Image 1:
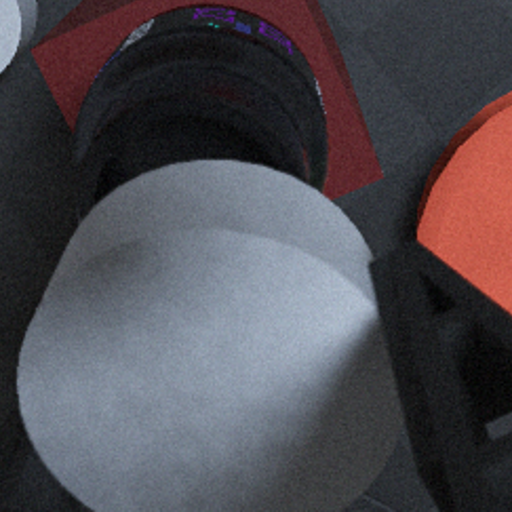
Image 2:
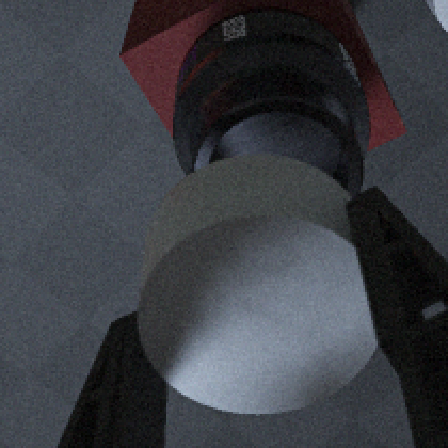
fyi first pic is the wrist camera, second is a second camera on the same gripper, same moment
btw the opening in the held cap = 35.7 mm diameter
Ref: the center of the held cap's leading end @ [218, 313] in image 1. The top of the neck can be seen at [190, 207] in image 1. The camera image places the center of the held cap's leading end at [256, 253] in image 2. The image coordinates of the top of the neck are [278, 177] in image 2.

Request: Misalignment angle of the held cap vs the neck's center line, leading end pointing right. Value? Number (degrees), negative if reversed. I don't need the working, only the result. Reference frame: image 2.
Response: 0
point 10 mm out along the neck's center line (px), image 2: [280, 201]
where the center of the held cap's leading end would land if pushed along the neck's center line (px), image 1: [227, 213]
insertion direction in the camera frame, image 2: [-0.03, -0.56, 0.83]
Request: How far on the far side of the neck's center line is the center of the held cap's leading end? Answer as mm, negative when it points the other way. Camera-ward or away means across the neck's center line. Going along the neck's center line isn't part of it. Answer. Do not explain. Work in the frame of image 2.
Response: -1.0
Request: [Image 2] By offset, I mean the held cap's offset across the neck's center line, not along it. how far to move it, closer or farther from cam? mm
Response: farther, 1.0 mm
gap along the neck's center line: 29.8 mm
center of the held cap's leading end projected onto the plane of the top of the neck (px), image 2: [250, 175]
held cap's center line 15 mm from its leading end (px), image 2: [260, 304]
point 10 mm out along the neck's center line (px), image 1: [185, 236]
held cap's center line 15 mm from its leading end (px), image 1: [212, 380]
